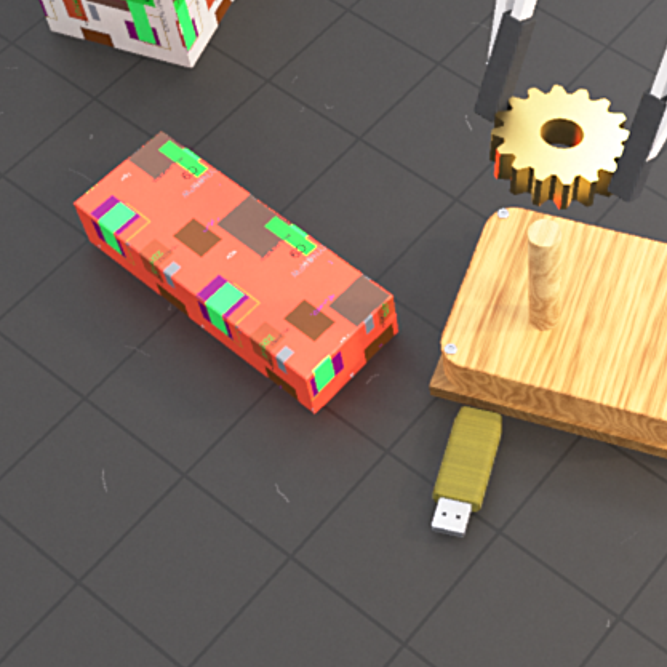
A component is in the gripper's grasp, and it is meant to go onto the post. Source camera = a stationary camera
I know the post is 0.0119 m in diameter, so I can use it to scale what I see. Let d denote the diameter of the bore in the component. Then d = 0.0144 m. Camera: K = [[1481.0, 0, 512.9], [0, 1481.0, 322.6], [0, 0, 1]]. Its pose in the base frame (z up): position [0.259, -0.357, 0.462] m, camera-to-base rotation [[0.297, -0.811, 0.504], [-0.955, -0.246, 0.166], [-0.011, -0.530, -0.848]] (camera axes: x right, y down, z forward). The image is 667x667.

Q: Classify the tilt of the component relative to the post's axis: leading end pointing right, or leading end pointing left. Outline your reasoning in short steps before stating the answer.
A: Leading end at (558, 159)
10 mm back along its center line: (561, 137)
If it were straight, that would be at (558, 139)
The difference has a component of 2.6 px right
At about 3.14 px/mm, that's 2.6 / 3.14 = 0.8 mm
Its back end leans asin(0.8 / 10) = 5° that way, so its leading end points left
=> left
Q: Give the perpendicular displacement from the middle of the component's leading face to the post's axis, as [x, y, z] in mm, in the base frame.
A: [2.7, 5.1, 0.0]
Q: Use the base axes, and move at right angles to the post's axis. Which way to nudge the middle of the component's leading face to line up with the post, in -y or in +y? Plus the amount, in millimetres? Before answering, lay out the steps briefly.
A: Move right ≈ -4.2 mm, along [0.27, -0.96, 0.00]
Move away from the camera ≈ 3.9 mm, along [0.96, 0.27, 0.00]
y: -4.2 × -0.96 + 3.9 × 0.27 = 5.1 mm
=> 5.1 mm +y
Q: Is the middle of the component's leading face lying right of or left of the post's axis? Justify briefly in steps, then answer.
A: Leading end at (558, 159), post at (544, 232)
Gap along the axis ≈ 46.5 mm
Pushed straight on, it lands at (556, 242)
Its miss has a component of 11.8 px right
Scale that way ≈ 2.85 px/mm
Offset = 11.8 / 2.85 = 4.1 mm
=> right
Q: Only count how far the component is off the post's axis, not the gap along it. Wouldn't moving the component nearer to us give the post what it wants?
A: No
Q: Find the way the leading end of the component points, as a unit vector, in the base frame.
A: [-0.15, 0.05, -0.99]
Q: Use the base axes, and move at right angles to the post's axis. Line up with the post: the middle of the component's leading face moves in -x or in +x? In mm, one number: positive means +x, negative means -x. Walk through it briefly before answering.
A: Move right ≈ -4.2 mm, along [0.27, -0.96, 0.00]
Move away from the camera ≈ 3.9 mm, along [0.96, 0.27, 0.00]
x: -4.2 × 0.27 + 3.9 × 0.96 = 2.6 mm
=> +2.6
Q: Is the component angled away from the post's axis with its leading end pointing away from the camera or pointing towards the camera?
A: towards
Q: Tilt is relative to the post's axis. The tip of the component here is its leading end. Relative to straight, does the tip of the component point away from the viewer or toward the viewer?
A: toward
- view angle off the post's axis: 36 degrees
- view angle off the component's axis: 46 degrees
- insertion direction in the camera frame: [0.01, 0.53, 0.85]
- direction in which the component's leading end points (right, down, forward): [-0.08, 0.63, 0.77]
